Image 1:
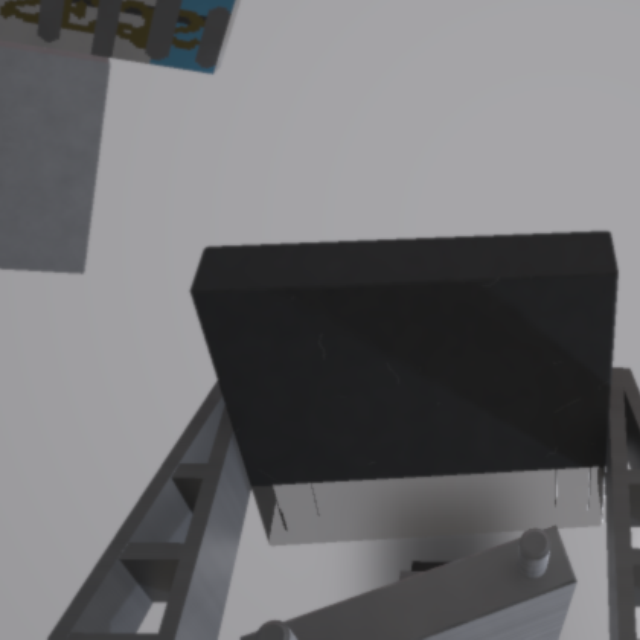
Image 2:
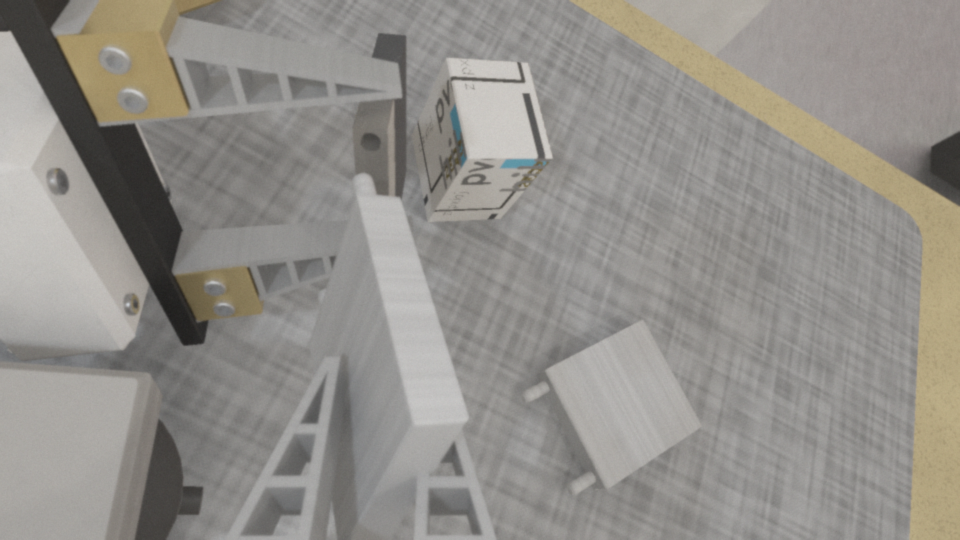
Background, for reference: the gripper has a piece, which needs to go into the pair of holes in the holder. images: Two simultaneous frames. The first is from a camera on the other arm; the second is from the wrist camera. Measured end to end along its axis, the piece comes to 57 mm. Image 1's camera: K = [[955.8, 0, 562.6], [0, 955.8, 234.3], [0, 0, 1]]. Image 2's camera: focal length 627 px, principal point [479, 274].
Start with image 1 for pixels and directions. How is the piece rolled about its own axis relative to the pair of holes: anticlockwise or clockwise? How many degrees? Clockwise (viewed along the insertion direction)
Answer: clockwise, 17 deg
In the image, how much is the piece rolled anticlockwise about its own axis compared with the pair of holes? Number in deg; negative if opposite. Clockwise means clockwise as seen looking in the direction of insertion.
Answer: -17
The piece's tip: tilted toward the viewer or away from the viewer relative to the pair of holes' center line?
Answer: toward
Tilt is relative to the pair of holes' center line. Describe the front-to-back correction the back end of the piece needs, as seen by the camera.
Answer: Leaning toward the camera
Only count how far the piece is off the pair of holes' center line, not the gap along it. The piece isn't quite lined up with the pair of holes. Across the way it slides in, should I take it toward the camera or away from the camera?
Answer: away
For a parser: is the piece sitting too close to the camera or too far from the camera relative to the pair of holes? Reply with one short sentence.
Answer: It is too close to the camera.
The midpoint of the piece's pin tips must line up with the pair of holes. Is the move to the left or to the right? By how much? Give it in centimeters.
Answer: right, 0.48 cm
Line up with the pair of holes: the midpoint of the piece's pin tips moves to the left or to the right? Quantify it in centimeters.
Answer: right, 0.48 cm
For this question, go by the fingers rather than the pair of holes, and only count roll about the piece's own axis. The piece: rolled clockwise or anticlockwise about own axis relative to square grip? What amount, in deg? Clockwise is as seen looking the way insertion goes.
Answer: clockwise, 20 deg
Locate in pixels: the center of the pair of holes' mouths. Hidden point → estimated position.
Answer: [438, 511]
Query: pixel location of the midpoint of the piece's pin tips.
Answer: [408, 588]
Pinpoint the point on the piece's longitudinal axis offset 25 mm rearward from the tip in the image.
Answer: [418, 632]
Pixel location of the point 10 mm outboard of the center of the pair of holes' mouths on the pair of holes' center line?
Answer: [443, 557]
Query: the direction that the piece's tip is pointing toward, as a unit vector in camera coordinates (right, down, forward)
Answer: [0.07, -0.56, -0.83]
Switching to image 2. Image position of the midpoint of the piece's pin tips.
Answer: [342, 240]
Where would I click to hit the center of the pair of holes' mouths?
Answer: [373, 206]
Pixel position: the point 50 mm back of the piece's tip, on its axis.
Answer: [387, 454]
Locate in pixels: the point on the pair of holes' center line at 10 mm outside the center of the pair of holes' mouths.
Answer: [367, 238]
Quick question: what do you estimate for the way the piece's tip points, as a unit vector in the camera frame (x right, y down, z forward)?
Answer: [-0.28, -0.73, 0.63]
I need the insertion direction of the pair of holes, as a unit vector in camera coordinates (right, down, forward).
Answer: [0.01, -0.71, 0.70]
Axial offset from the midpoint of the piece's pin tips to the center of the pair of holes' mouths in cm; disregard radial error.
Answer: 0.70 cm
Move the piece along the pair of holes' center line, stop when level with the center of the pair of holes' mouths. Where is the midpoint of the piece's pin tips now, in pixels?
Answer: [347, 219]
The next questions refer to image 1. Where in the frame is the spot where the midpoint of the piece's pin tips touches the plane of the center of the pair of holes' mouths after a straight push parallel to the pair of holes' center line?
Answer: [402, 555]
